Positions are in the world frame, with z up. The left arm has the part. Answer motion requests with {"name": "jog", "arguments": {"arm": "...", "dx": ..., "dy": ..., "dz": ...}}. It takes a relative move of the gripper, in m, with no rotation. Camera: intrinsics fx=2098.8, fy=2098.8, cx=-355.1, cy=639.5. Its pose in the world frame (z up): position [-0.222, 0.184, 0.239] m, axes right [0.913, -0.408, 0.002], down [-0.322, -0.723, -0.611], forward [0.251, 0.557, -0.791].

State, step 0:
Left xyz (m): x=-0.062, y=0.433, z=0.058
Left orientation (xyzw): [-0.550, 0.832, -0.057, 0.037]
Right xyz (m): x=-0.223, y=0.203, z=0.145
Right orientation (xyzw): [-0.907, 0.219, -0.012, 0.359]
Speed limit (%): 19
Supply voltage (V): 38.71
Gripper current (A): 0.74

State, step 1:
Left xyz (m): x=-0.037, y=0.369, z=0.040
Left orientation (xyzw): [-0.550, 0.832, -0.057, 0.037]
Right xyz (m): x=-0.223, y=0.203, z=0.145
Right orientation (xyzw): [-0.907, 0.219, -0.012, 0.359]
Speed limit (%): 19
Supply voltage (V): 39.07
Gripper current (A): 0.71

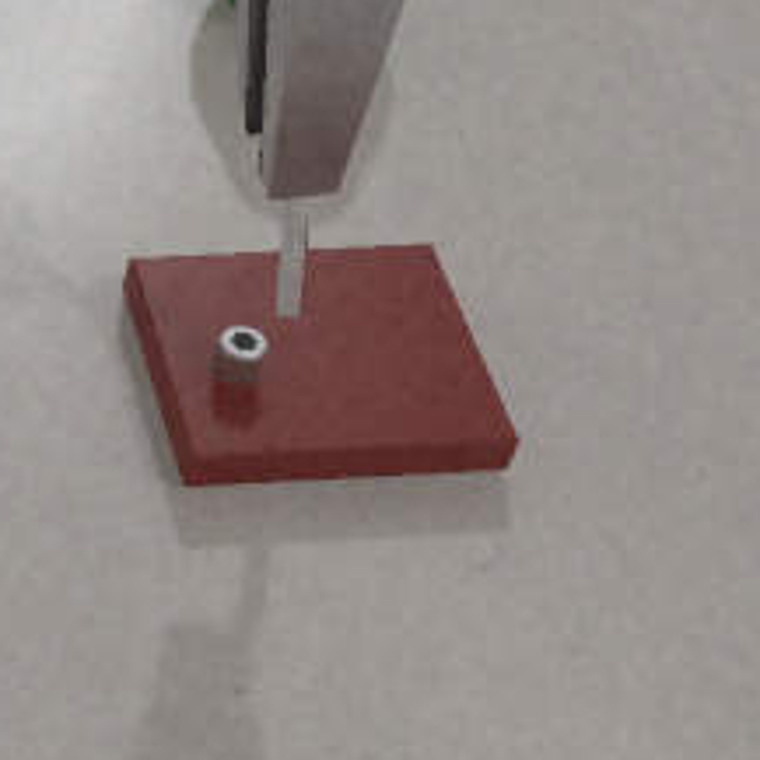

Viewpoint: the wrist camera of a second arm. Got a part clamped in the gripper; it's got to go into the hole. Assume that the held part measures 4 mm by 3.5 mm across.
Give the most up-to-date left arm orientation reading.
[-0.550, 0.832, -0.057, 0.037]

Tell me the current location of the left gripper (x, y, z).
x=-0.037, y=0.369, z=0.040

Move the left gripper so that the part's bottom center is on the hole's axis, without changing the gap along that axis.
{"name": "jog", "arguments": {"arm": "left", "dx": -0.005, "dy": 0.002, "dz": 0.000}}

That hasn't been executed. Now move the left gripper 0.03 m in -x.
{"name": "jog", "arguments": {"arm": "left", "dx": -0.030, "dy": 0.000, "dz": 0.000}}
